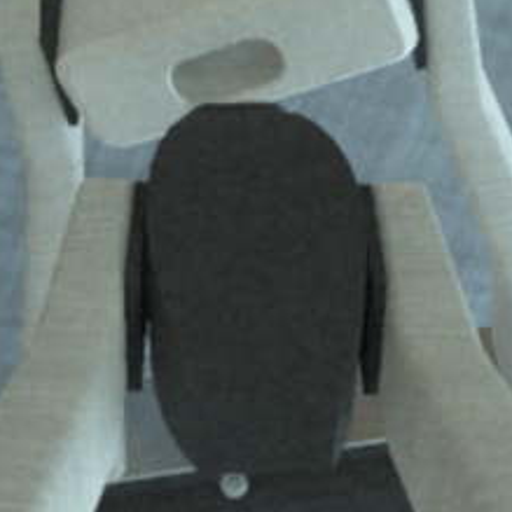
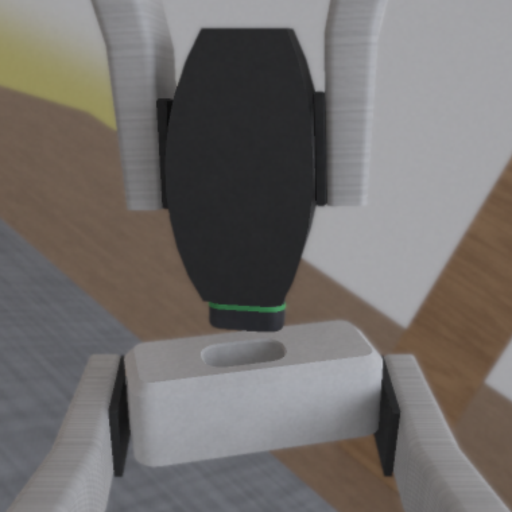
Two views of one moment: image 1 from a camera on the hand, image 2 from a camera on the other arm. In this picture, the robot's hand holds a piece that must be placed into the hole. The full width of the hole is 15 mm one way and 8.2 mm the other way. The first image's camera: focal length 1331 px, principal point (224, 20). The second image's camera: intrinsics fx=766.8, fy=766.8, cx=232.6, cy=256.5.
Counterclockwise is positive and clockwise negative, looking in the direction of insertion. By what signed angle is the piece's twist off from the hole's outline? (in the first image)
-22.0°
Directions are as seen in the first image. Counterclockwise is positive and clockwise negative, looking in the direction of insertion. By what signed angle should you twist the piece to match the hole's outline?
+22.0°
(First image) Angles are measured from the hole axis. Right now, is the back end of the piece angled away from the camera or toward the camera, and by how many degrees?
Toward the camera, 5.9 degrees
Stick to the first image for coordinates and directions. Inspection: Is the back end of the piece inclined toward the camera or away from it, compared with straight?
The back end is inclined 5.9° toward the camera.
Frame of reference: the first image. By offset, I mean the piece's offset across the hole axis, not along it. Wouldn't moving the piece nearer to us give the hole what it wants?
Yes
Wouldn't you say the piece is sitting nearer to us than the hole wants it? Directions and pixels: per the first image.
No
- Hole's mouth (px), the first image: (226, 73)
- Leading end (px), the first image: (237, 122)
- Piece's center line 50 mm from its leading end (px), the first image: (267, 428)
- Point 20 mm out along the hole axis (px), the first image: (234, 181)
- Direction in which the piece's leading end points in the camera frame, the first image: [-0.05, -0.53, 0.84]
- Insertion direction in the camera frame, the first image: [-0.05, -0.62, 0.79]
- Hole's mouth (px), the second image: (243, 352)
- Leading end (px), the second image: (246, 324)
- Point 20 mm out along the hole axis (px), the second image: (242, 251)
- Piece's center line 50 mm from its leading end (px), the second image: (248, 31)
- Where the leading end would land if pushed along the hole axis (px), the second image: (247, 359)
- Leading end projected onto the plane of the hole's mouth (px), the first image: (234, 86)
